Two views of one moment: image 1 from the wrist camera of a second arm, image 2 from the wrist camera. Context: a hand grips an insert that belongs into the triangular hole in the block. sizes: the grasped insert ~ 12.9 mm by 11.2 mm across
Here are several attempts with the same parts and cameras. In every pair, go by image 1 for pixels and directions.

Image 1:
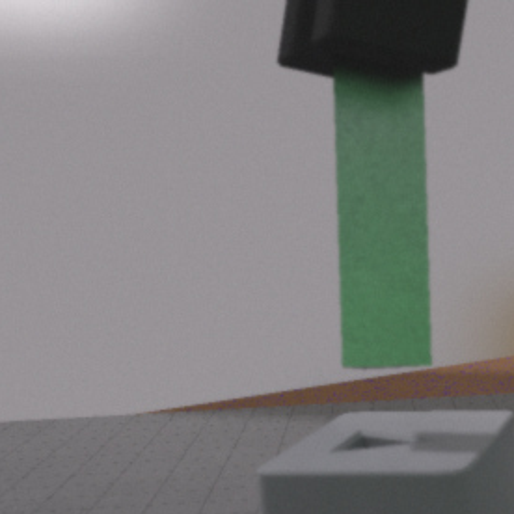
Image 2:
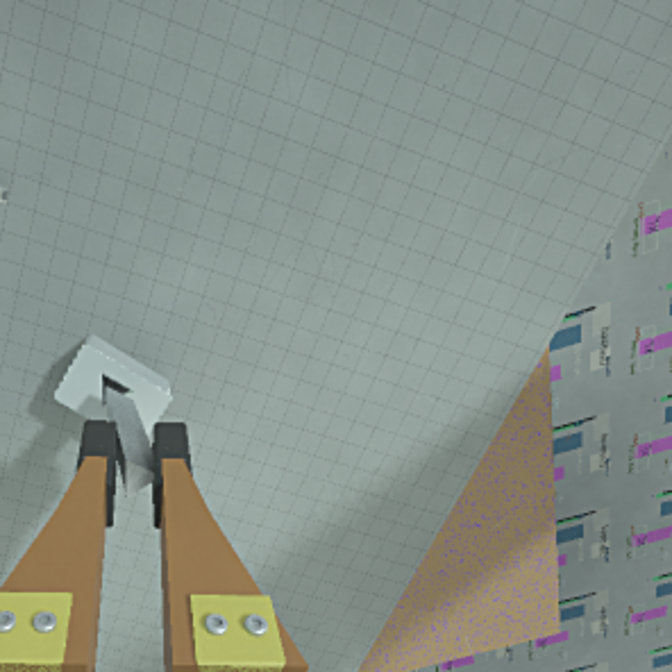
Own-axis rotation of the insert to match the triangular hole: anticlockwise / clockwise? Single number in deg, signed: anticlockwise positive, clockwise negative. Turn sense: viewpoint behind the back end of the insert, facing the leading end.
-2

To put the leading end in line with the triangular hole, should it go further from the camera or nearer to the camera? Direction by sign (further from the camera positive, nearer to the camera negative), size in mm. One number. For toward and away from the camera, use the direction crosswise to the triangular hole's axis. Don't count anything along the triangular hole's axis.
-2.3

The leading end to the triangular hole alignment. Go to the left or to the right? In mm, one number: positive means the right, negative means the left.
-0.9

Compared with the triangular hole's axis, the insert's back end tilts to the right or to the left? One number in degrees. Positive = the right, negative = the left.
+2

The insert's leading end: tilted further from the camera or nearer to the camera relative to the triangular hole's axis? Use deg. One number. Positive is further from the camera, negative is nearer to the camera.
-9

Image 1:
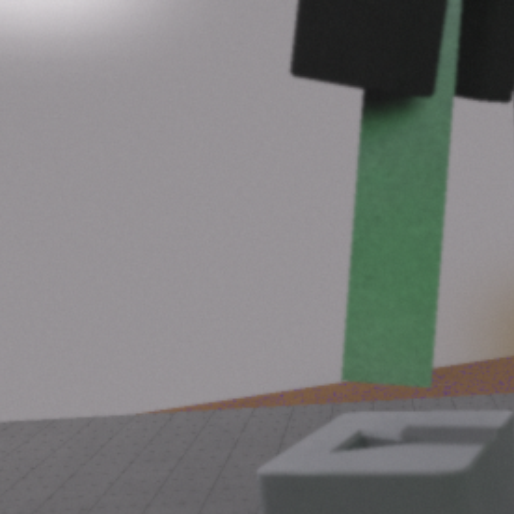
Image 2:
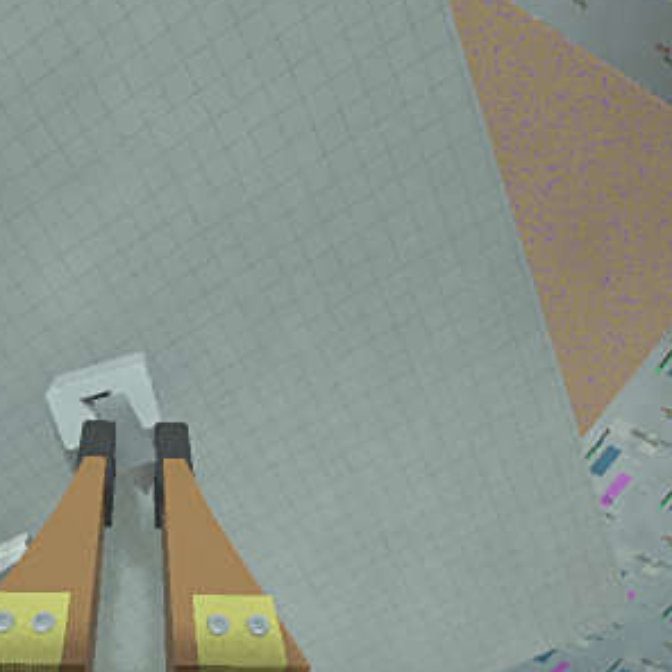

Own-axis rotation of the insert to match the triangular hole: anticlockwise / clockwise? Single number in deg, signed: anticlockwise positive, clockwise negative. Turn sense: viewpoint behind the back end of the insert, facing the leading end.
+5

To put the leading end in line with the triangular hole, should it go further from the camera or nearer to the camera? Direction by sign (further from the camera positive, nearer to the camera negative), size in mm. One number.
-6.0

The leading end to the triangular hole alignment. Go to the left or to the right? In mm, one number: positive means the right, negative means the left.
-1.0

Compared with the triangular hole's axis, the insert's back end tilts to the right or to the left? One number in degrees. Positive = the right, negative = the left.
+8

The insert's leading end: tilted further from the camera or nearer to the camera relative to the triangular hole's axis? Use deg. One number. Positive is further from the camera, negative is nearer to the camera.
-9

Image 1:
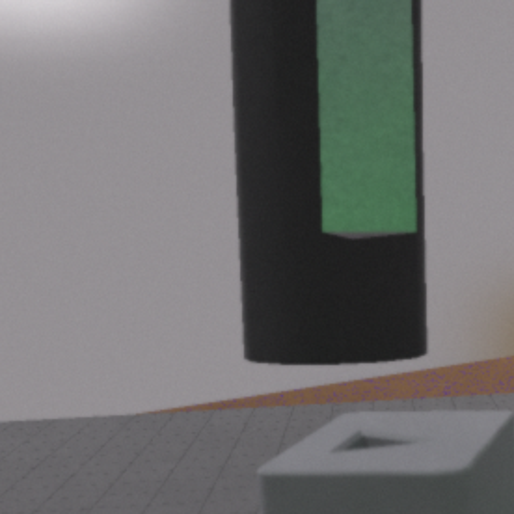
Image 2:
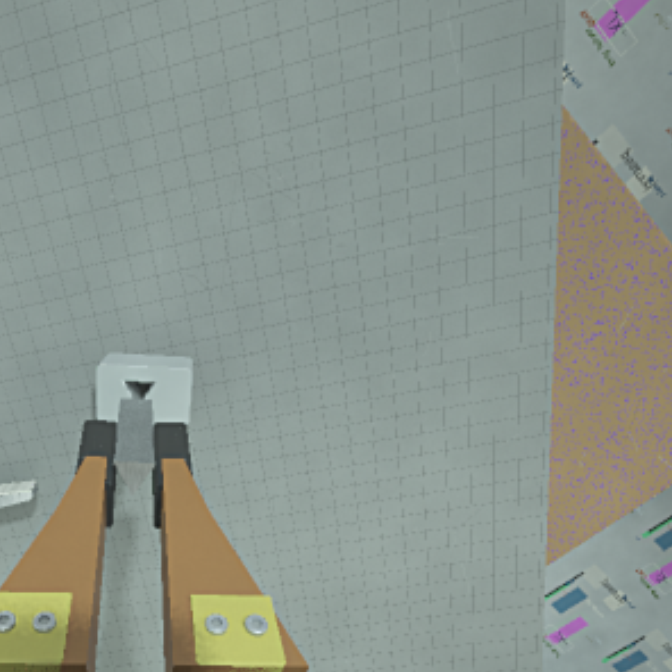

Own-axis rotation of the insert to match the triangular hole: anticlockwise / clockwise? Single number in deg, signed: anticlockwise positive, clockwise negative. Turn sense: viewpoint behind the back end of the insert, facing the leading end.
+2

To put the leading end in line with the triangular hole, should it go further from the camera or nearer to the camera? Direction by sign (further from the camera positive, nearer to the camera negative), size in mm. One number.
-2.3

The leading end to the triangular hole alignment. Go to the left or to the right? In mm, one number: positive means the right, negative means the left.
+0.2

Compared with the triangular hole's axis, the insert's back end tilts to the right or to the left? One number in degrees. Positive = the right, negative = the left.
+2

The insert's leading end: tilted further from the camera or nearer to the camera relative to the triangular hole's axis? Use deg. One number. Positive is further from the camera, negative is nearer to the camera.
-7

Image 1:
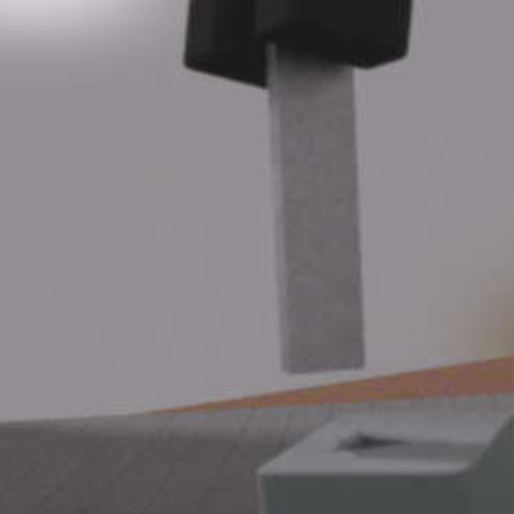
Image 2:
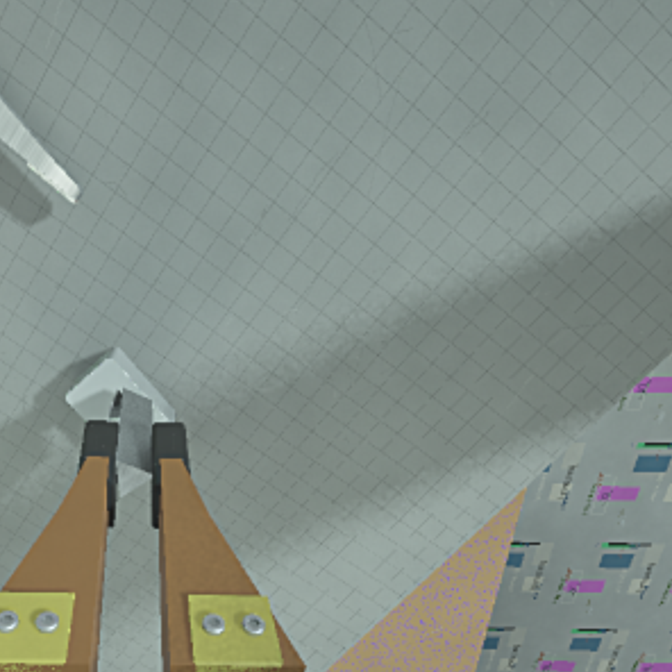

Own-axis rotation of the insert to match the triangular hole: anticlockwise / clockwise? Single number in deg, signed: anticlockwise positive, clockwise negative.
-24

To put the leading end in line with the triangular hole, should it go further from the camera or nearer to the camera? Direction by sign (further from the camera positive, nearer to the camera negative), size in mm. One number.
-2.0

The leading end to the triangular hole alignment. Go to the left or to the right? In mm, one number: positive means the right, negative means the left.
+8.4

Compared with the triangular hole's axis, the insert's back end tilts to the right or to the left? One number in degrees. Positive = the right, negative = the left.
+1

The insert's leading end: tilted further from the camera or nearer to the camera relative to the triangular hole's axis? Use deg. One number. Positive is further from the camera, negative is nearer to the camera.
-4

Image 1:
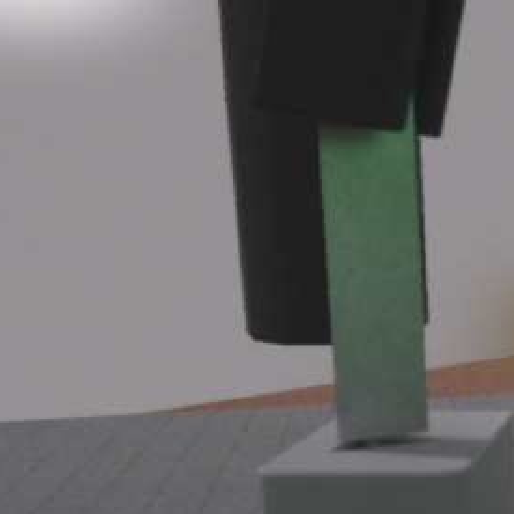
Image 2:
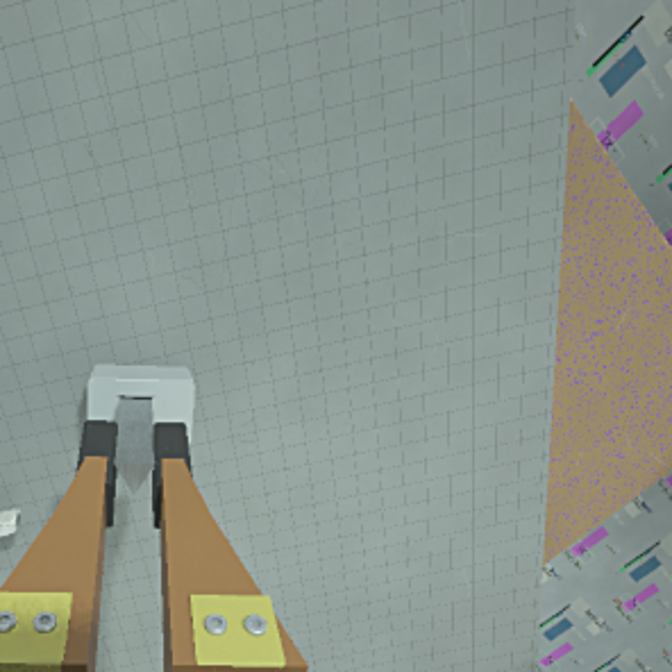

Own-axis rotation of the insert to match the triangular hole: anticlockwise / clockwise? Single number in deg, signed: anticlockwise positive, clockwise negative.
0

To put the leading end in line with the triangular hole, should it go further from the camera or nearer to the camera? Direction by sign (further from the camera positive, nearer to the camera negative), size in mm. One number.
0.0

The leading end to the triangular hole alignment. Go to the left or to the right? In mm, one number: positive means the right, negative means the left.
0.0

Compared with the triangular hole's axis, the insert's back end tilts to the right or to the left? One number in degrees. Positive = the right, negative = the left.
0

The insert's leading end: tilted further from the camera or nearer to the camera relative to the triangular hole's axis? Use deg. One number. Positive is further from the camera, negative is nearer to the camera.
0

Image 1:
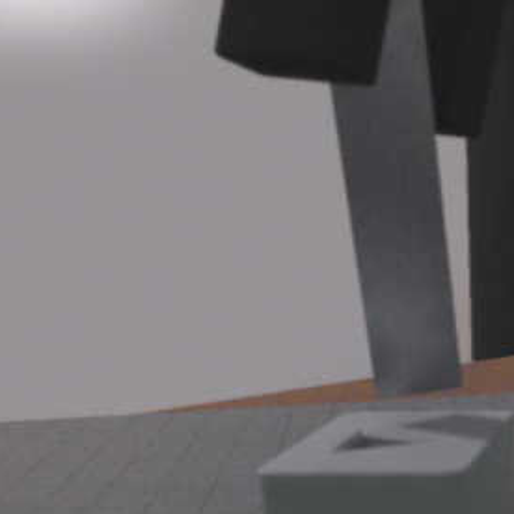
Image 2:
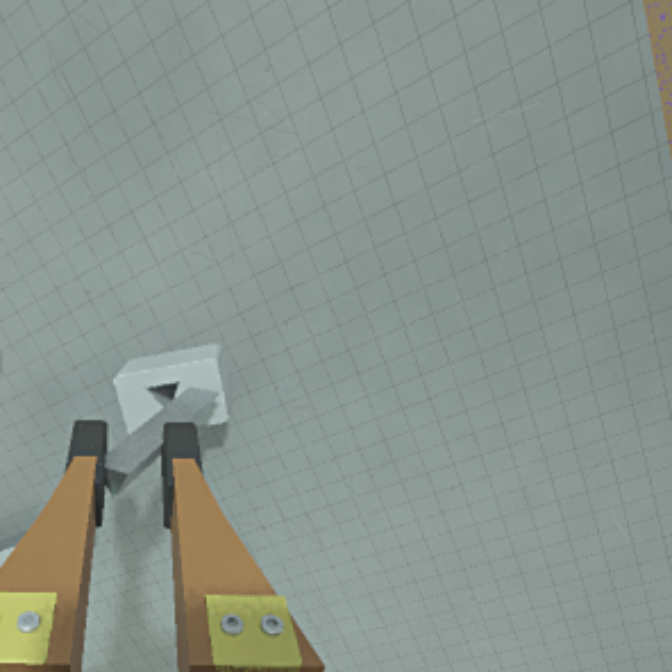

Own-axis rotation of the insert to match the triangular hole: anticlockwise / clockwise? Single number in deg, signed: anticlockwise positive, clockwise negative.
+13

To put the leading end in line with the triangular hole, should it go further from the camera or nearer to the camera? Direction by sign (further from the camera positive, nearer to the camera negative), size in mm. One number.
-15.7

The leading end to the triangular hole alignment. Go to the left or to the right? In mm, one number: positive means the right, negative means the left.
-6.2

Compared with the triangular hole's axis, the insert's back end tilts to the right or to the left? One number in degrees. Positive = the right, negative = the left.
-4

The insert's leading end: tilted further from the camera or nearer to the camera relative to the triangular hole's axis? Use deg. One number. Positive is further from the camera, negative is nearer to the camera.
+20
